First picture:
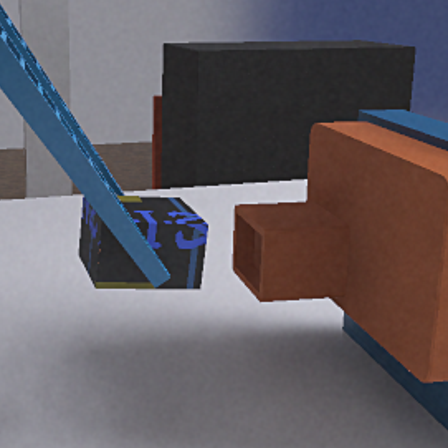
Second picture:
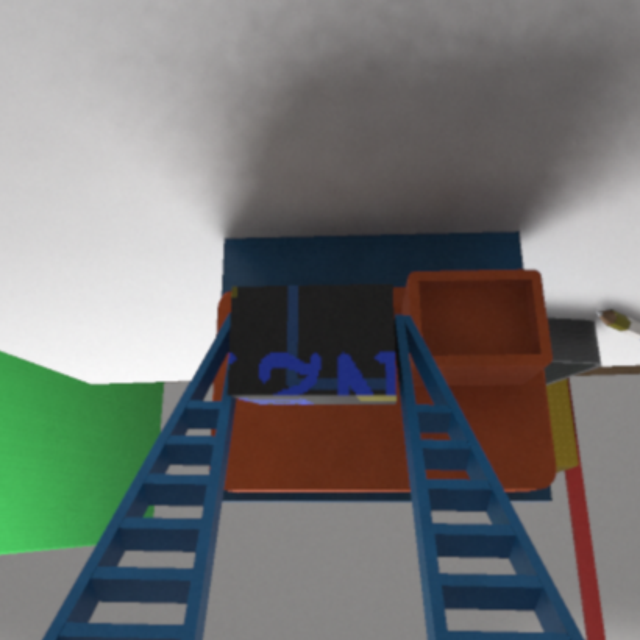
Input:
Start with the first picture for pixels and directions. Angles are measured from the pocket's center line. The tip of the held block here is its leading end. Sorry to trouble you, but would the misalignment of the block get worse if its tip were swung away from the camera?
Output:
Yes

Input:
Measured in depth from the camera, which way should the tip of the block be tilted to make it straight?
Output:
Toward the camera

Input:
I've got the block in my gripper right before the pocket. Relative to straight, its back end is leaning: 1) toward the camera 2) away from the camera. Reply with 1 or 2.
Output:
1

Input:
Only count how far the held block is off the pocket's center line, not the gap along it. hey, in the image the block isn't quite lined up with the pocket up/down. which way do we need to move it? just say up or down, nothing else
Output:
down

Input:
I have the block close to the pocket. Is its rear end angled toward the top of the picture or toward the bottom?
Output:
Top

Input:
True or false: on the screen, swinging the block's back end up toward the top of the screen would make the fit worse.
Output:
True

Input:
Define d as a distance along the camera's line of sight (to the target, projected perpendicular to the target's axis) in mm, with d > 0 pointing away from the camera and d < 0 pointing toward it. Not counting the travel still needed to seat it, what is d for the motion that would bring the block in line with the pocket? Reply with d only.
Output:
41.7

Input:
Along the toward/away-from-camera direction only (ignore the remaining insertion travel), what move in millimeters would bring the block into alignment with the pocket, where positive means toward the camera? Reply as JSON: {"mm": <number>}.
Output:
{"mm": -41.7}
